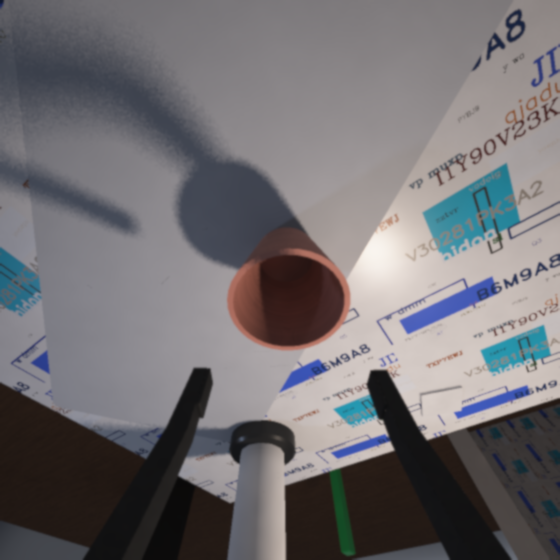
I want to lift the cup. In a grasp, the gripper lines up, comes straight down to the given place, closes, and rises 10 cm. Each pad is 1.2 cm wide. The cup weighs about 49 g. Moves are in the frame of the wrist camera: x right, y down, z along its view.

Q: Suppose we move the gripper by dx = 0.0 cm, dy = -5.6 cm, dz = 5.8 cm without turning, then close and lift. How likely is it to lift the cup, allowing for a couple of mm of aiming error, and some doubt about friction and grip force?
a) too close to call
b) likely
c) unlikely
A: b

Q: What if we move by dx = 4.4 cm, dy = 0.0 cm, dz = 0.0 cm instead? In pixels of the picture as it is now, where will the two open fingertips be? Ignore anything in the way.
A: (296, 375) and (451, 377)

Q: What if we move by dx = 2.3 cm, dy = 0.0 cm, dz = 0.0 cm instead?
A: (256, 375) and (412, 377)
